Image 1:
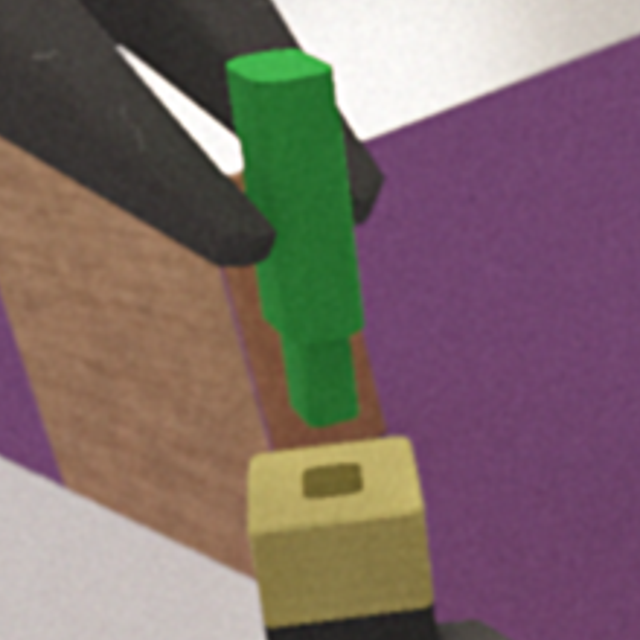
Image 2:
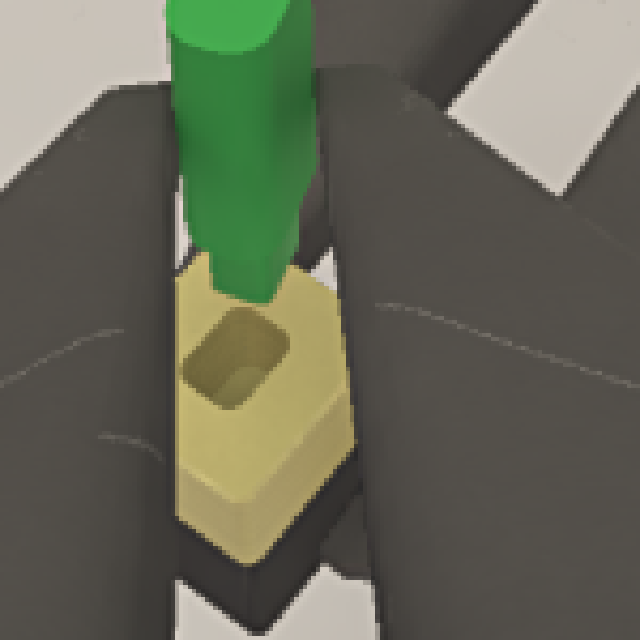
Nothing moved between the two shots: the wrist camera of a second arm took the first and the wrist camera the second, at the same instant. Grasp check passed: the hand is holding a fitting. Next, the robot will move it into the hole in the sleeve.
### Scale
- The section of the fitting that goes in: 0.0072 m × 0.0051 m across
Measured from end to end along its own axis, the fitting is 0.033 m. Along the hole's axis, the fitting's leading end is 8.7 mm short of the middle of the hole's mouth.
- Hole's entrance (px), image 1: (332, 480)
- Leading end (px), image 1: (324, 411)
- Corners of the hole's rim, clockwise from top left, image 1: (300, 467), (360, 460), (365, 493), (302, 501)
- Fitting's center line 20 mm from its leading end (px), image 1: (298, 207)
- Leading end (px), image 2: (255, 263)
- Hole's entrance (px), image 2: (235, 357)
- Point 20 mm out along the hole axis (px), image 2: (217, 214)
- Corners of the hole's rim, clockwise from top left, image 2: (238, 299), (299, 340), (232, 417), (171, 373)
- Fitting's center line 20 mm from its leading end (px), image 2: (245, 100)
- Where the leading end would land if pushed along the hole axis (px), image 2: (262, 322)
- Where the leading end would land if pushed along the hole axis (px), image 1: (335, 494)
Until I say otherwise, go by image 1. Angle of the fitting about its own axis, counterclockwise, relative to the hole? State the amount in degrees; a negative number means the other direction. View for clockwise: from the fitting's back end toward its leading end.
18
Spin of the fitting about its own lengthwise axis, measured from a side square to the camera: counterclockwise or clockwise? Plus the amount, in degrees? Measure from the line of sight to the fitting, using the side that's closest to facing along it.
17 degrees counterclockwise
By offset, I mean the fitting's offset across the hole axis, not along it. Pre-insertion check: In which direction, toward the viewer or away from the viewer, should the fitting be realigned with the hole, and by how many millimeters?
Away from the viewer, 3.6 mm
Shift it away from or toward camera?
Away
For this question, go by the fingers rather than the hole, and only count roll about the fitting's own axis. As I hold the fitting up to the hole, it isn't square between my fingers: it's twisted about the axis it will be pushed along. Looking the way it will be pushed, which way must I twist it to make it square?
Counterclockwise
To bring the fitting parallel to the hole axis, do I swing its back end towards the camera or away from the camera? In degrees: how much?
3 degrees away
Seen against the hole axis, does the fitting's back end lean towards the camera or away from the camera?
Towards
